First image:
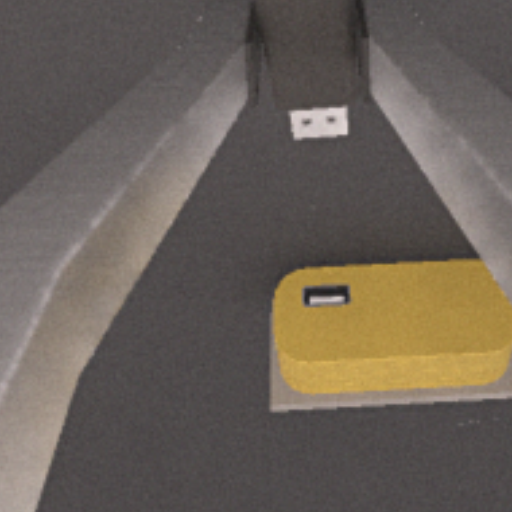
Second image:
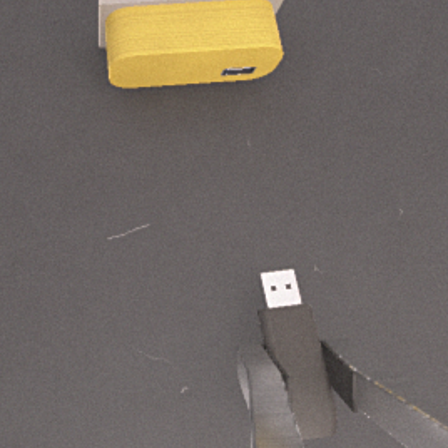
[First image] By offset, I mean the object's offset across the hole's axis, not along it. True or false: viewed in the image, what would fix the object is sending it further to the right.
False
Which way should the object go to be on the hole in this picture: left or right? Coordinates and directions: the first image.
left
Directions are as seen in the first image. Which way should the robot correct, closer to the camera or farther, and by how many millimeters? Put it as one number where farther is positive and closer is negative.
+3.5 mm
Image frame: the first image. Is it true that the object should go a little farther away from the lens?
Yes
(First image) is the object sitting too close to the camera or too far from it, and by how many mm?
too close to the camera, 3.5 mm
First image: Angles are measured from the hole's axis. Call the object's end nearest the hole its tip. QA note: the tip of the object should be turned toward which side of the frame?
Left
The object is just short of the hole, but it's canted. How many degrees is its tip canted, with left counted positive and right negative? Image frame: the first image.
-3°
